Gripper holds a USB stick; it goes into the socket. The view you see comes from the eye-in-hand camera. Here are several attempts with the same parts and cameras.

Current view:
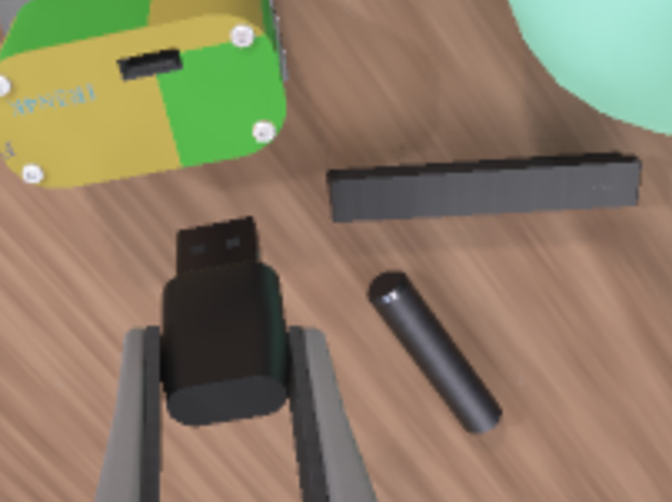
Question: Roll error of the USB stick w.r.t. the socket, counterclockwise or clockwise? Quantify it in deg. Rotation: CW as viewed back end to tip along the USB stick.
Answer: 1.4° counterclockwise
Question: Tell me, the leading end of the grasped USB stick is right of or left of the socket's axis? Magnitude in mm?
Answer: 13.4 mm right
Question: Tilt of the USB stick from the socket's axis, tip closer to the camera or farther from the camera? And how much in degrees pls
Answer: 1.0° closer
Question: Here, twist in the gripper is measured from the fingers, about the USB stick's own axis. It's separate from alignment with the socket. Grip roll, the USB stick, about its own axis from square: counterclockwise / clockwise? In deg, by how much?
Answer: 14.4° counterclockwise
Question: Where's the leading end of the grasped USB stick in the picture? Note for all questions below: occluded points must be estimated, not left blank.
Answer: (218, 233)
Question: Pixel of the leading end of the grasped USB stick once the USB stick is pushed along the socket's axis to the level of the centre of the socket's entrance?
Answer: (216, 88)

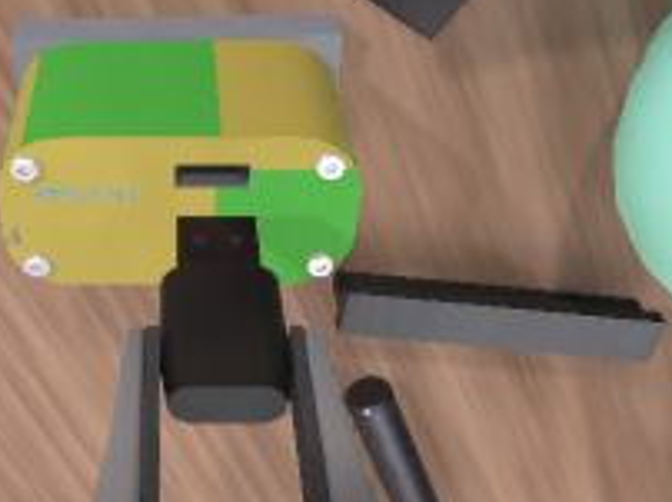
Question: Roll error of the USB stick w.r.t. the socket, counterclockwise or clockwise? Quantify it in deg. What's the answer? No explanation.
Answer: 0.0°
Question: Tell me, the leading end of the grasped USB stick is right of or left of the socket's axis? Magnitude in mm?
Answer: 0.0 mm
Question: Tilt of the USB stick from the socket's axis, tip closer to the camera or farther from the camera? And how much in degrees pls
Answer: 0.0°
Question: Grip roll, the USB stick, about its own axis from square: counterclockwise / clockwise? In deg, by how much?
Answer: 0.0°
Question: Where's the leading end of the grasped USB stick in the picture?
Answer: (215, 225)
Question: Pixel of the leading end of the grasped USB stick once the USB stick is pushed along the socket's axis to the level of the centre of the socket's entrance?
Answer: (212, 176)

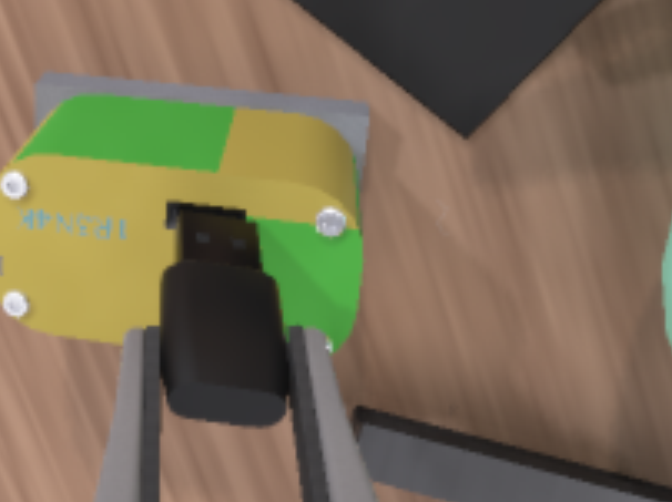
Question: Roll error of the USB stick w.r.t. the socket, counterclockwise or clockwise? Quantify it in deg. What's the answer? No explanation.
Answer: 9.9° clockwise
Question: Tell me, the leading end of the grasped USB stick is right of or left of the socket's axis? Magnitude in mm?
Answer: 1.8 mm right
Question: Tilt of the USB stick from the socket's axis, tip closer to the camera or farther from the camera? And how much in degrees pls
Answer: 13.0° closer
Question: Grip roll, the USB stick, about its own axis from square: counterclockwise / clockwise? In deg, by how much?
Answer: 12.2° clockwise
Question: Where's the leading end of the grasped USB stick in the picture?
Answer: (215, 225)
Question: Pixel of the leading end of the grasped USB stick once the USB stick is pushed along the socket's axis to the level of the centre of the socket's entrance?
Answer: (217, 220)

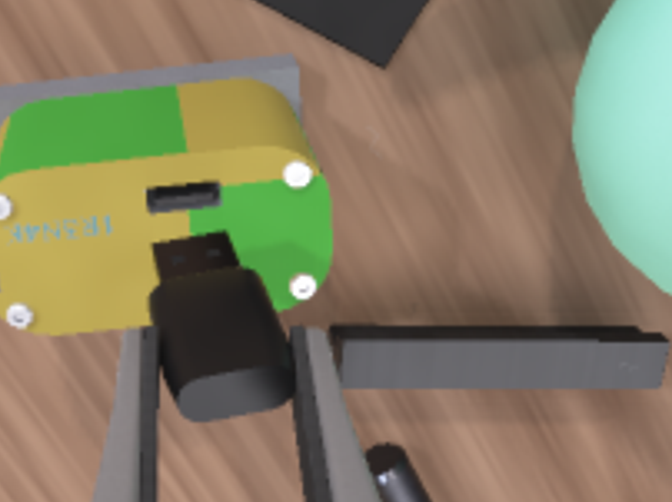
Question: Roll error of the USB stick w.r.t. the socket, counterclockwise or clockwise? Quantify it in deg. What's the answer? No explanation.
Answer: 1.2° counterclockwise
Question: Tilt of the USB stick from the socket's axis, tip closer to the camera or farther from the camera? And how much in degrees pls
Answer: 1.7° closer
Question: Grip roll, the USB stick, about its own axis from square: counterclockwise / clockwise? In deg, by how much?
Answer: 5.8° counterclockwise
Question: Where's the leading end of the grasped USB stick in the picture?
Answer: (190, 247)
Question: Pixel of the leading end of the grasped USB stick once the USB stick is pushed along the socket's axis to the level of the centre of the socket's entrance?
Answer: (185, 209)

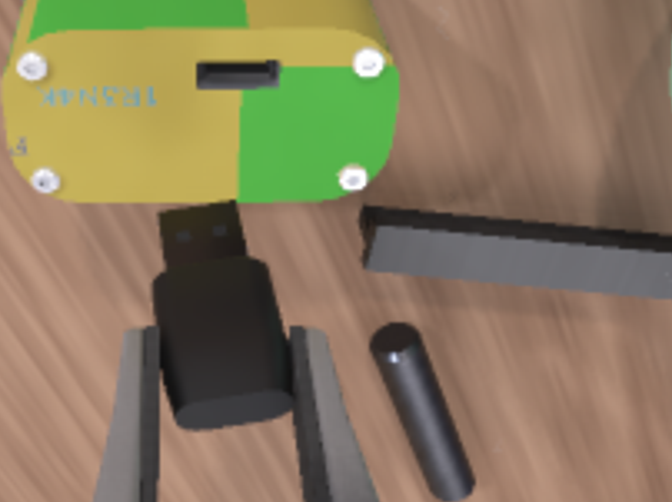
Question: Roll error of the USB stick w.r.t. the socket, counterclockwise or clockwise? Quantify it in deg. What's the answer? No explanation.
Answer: 6.4° counterclockwise
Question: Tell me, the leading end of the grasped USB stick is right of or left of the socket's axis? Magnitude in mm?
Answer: 7.6 mm left
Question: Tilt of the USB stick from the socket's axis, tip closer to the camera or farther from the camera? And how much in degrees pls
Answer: 7.3° closer
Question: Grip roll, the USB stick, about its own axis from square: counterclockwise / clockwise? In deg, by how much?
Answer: 6.0° counterclockwise
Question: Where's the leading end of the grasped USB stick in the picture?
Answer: (197, 214)
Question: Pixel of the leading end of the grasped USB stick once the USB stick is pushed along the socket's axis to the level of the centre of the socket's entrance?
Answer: (195, 169)

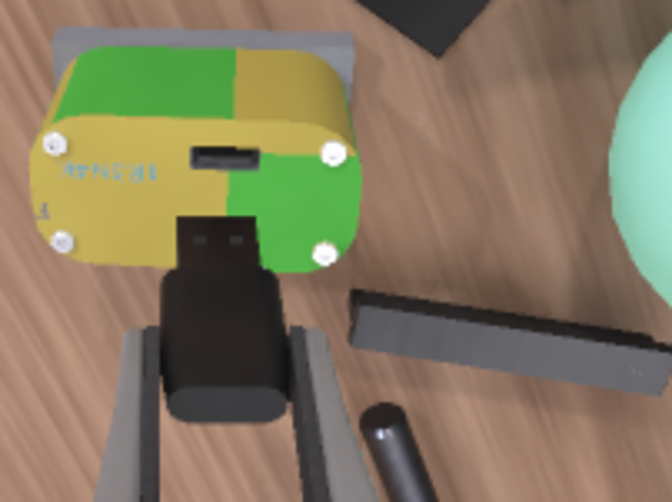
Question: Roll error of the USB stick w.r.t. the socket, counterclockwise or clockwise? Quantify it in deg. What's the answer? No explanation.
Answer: 0.0°
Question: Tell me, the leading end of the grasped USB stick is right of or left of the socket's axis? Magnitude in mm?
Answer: 1.0 mm left
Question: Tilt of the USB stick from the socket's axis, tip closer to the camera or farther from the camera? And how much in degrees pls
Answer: 6.6° closer
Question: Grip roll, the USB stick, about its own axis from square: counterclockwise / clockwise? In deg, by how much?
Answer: 0.0°
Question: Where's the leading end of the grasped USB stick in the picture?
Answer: (215, 225)
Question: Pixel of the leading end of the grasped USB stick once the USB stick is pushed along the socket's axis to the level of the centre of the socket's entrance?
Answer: (220, 142)

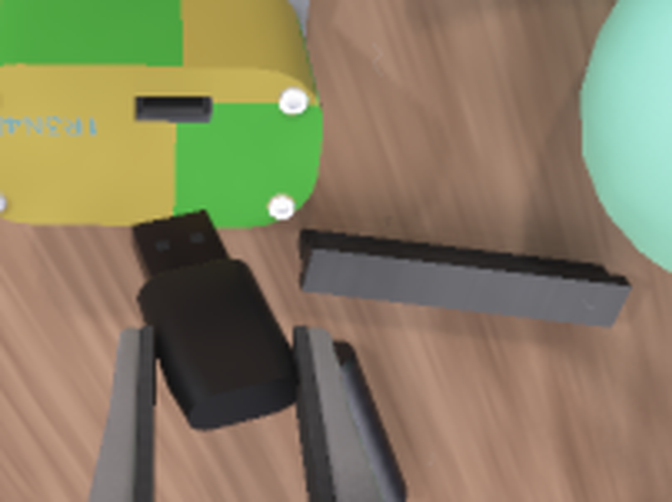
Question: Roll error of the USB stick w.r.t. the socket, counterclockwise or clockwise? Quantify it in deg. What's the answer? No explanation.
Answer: 1.8° counterclockwise
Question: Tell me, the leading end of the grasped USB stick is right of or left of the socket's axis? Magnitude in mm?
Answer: 0.8 mm left
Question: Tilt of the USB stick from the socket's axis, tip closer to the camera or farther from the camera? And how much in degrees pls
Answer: 2.3° closer
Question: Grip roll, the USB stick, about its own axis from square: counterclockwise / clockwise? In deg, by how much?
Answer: 0.4° clockwise
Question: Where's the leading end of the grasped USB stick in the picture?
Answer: (168, 226)
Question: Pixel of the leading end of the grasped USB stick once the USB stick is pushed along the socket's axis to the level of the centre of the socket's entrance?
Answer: (168, 161)

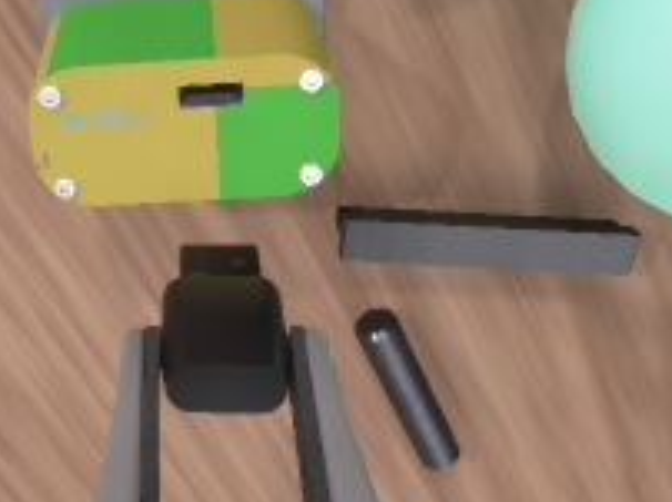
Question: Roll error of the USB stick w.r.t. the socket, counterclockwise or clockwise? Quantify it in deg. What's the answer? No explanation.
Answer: 3.5° clockwise
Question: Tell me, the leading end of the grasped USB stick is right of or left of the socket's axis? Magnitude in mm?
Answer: 0.5 mm left
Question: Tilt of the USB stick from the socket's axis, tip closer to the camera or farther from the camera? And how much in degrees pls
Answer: 11.9° farther
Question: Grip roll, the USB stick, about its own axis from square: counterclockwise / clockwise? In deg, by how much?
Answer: 0.2° clockwise
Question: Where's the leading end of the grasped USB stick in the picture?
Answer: (218, 256)
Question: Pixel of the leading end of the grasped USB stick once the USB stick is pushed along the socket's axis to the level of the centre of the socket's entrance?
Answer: (210, 118)
